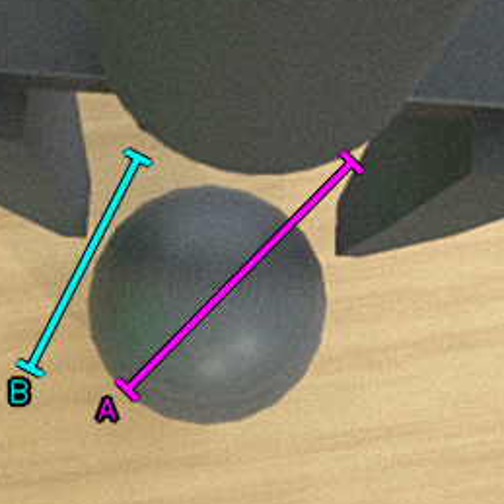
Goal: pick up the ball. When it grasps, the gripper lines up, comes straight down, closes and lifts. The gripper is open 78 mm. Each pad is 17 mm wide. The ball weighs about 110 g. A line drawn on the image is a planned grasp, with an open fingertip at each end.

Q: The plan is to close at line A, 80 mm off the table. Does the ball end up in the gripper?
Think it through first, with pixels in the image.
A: Open fingertips: (127, 389) and (351, 162)
Way in: clear.
Between the pads: nothing. They close 9 mm short of it.
Answer: No.
